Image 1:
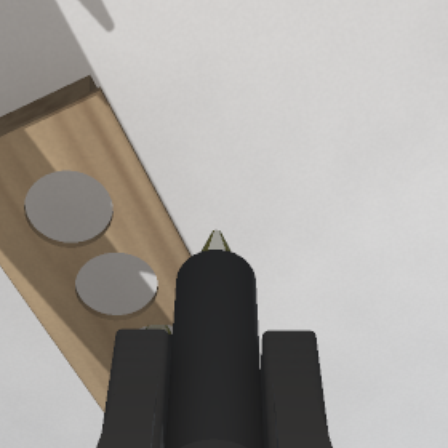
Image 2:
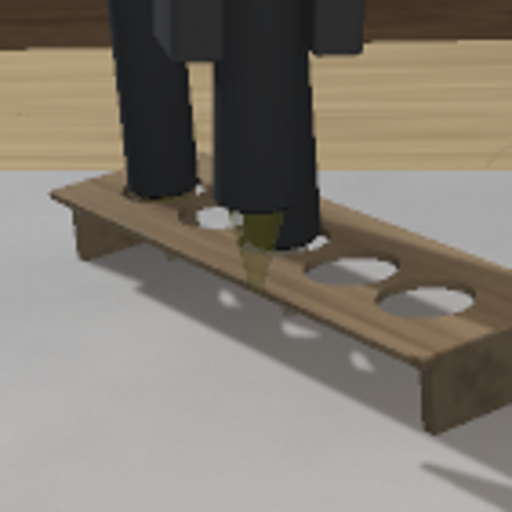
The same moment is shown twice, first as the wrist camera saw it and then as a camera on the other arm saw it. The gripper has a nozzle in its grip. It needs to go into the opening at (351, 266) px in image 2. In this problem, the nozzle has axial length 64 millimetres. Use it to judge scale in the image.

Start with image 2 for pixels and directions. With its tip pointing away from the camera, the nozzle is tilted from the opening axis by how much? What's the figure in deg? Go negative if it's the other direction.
-1.0
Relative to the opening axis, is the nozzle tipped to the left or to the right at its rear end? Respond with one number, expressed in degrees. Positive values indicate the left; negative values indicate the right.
-4.9
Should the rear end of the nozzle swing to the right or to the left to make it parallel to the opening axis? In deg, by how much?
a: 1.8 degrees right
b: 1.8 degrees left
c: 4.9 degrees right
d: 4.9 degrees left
d
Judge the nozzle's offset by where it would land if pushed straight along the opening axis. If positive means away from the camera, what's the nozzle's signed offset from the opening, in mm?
-18.5 mm
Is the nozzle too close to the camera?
Yes.
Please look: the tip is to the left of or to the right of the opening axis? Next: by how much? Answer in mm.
16.7 mm left
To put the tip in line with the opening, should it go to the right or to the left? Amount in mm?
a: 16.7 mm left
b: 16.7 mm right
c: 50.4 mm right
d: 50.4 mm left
b
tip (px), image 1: [216, 234]
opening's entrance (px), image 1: [116, 287]
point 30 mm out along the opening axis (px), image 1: [116, 383]
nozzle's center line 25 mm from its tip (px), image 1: [215, 311]
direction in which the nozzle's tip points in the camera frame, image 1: [0.04, -0.63, 0.77]
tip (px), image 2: [255, 289]
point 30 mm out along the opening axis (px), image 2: [340, 103]
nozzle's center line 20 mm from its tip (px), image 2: [256, 175]
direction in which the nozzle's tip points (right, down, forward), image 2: [0.00, 0.92, 0.40]
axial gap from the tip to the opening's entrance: 4.7 mm
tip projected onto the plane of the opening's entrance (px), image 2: [258, 315]
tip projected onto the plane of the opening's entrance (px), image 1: [214, 221]
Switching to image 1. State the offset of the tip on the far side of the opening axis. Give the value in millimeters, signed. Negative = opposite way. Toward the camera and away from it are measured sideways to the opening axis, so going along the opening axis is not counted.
-14.1
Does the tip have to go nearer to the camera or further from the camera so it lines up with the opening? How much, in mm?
14.1 mm further
